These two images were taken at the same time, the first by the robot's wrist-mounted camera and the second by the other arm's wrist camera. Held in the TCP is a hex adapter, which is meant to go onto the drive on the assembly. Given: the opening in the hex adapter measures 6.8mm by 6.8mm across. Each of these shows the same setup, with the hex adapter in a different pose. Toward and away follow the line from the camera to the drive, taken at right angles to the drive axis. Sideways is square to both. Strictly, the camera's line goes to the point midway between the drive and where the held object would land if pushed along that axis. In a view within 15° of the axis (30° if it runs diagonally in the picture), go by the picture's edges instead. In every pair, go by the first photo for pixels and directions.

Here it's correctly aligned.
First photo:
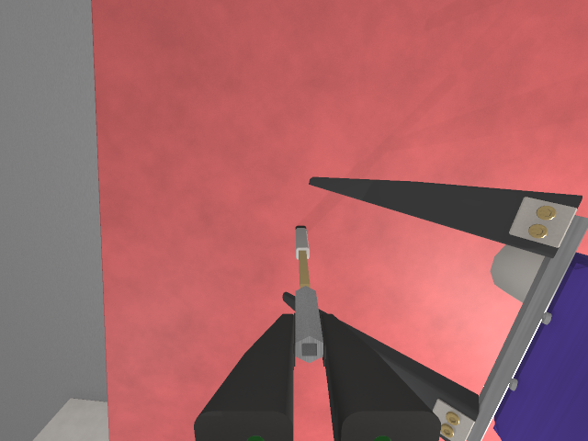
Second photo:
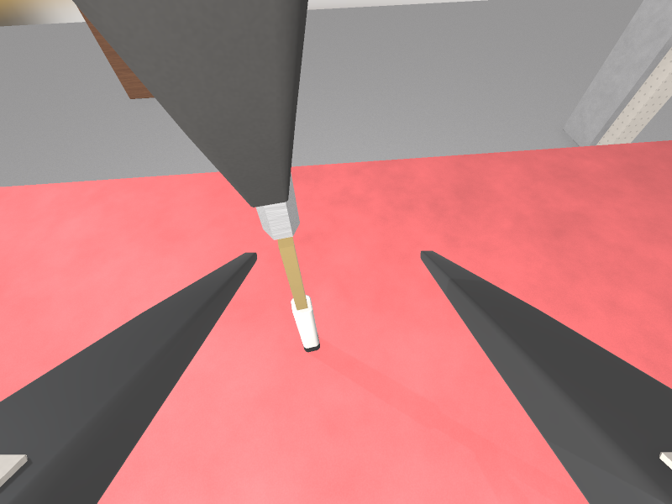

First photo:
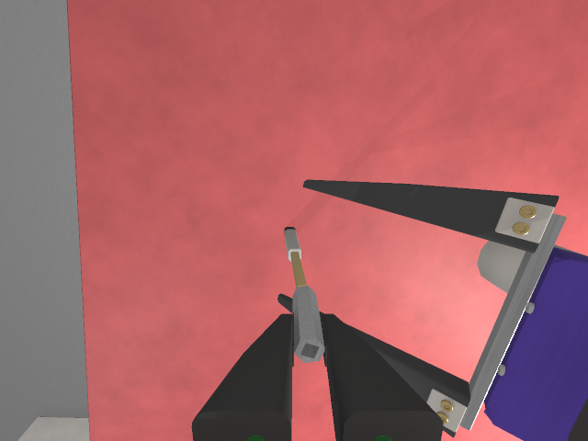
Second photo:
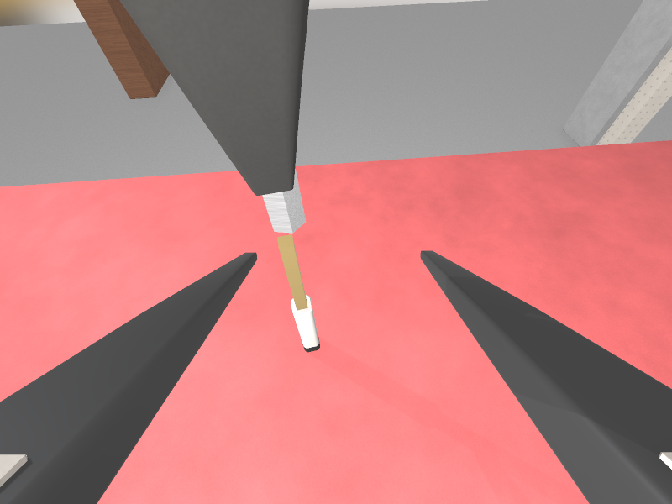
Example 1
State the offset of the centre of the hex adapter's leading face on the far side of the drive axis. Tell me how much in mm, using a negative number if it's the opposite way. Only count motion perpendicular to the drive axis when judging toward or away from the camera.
-3
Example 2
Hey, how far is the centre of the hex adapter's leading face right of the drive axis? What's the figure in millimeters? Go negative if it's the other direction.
+1
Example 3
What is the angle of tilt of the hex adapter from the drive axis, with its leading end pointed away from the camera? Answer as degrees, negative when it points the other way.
-1
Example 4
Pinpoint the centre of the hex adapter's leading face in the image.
(304, 295)

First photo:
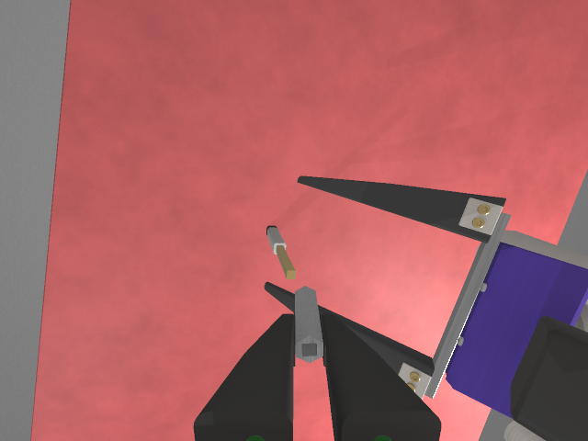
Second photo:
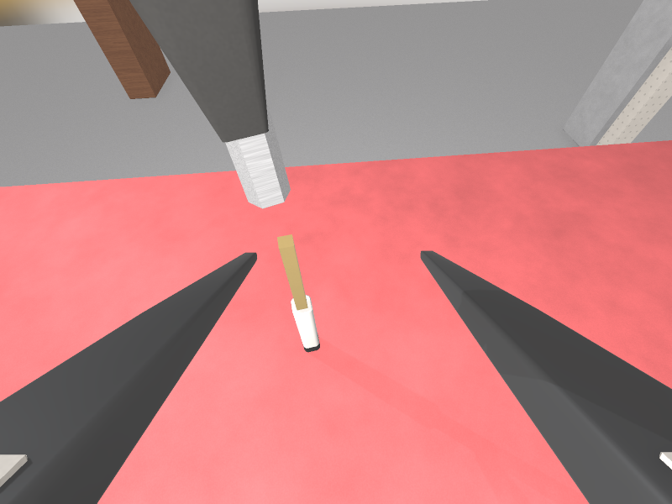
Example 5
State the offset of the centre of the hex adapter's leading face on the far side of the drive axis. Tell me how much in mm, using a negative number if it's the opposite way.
+3
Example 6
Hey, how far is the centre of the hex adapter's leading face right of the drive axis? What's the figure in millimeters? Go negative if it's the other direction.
+3
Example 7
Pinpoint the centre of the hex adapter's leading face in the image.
(305, 296)

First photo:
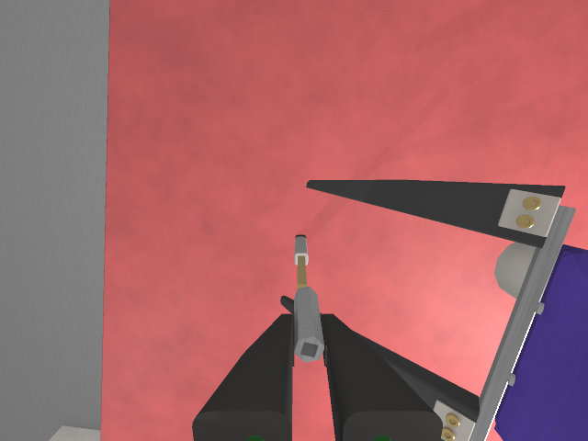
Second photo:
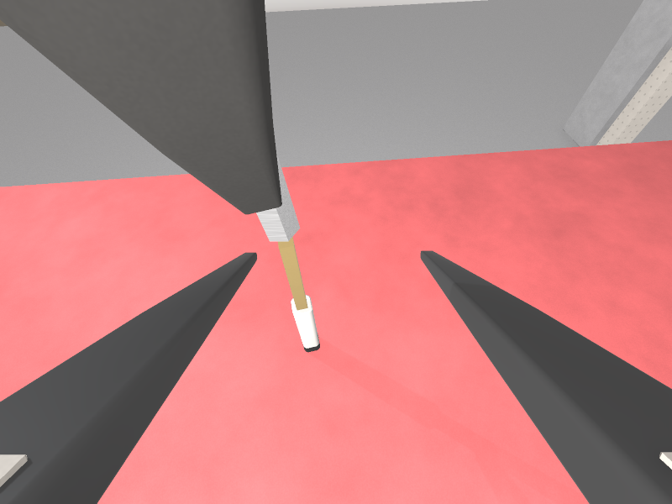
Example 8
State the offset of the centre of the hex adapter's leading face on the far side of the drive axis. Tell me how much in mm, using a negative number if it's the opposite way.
0
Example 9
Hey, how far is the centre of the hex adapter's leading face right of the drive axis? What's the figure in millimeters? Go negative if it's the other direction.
+2
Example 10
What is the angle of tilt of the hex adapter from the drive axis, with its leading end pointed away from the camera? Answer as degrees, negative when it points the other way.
-5
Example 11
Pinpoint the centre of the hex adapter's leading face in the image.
(305, 296)

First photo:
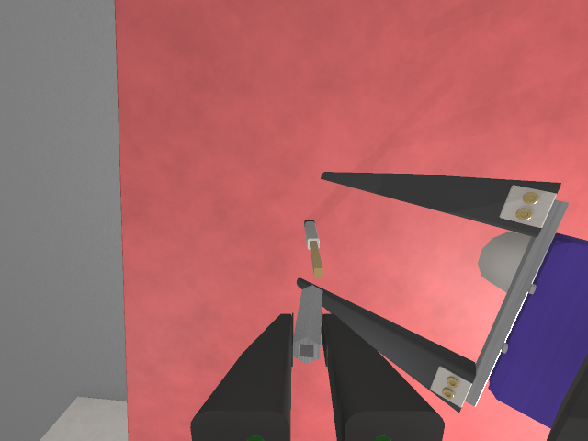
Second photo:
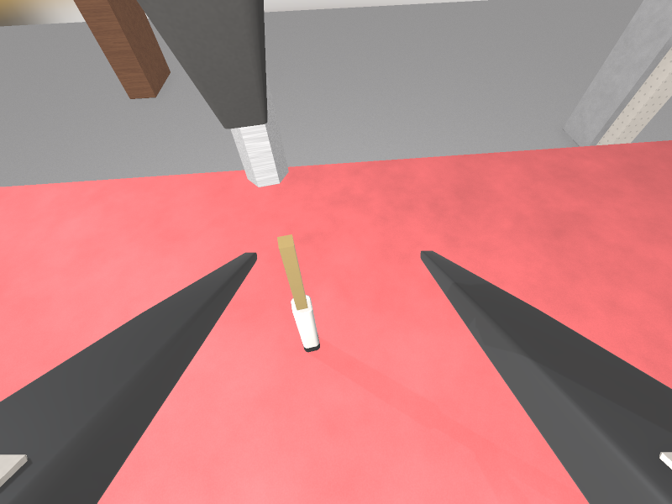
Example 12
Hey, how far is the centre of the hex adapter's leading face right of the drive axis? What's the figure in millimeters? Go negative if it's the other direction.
-6
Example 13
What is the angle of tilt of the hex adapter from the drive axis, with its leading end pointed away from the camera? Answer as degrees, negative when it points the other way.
-1
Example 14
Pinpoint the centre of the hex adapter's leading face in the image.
(312, 295)
